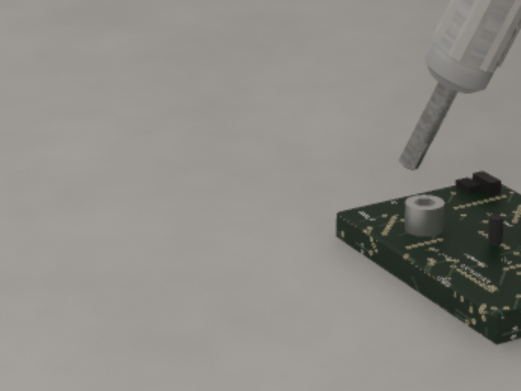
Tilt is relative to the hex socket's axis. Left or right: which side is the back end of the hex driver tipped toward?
Right
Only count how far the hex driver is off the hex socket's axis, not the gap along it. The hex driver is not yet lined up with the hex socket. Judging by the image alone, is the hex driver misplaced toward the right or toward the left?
Toward the left
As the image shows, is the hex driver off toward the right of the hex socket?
No
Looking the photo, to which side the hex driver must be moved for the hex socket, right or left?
Right
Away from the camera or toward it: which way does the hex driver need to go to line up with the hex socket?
away
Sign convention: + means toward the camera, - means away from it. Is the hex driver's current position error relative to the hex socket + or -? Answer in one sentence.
The error is +.
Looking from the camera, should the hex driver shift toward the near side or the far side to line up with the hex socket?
Far side
